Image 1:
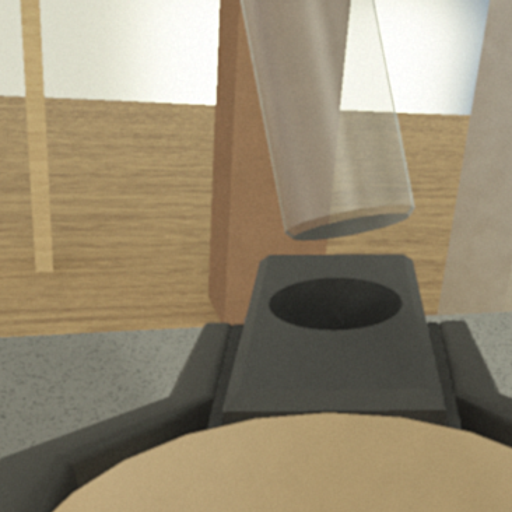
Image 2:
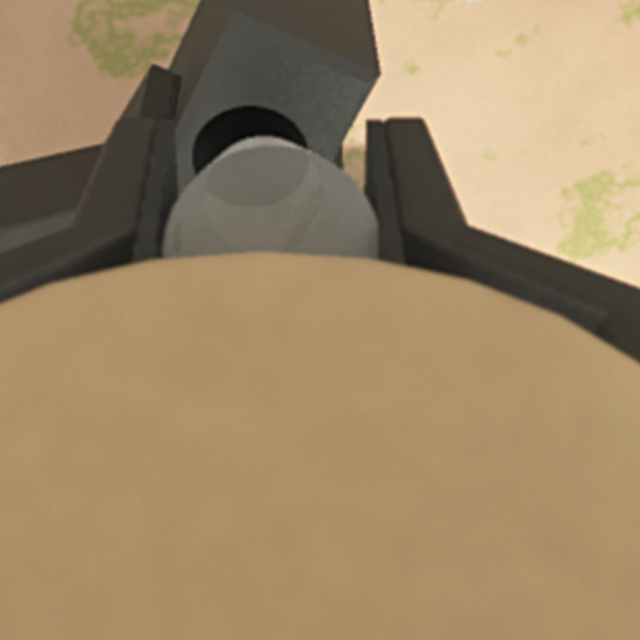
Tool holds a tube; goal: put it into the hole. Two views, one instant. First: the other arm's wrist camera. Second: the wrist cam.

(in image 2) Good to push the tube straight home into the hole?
No. Tilt the tube's rear end 28° to the far side, pivoting on its leading end. Move the tube 2.5 mm left. Then slide it straight in.
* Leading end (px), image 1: [351, 227]
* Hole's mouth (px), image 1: [335, 302]
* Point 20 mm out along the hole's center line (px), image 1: [333, 176]
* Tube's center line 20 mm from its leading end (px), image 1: [326, 97]
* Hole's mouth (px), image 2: [250, 157]
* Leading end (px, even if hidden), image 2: [264, 195]
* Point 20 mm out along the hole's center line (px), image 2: [248, 218]
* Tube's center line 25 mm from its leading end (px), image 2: [265, 205]
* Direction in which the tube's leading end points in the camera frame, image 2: [-0.05, -0.01, 1.00]
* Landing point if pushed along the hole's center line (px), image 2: [264, 160]
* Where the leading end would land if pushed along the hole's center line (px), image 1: [351, 300]
